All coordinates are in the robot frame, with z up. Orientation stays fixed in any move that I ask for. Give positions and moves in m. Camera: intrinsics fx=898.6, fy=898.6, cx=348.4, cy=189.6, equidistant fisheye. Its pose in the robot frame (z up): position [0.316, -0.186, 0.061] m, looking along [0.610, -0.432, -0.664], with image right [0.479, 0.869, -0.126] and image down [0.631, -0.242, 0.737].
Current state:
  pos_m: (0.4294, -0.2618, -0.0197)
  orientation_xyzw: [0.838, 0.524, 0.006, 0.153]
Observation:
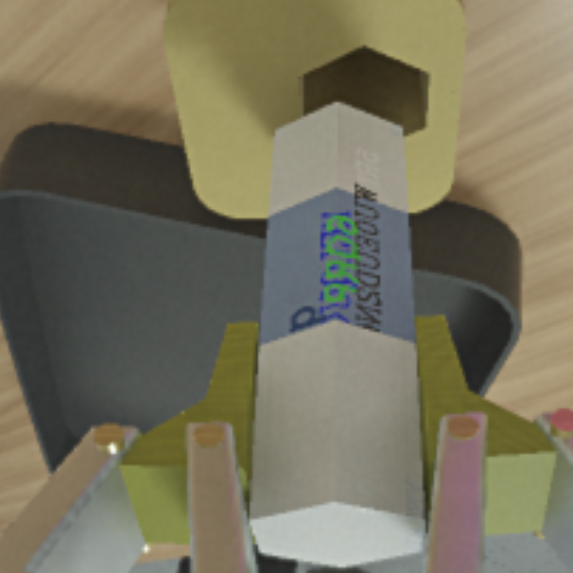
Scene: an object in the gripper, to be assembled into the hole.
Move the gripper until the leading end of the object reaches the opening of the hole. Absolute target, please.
(0.4254, -0.2551, -0.0288)
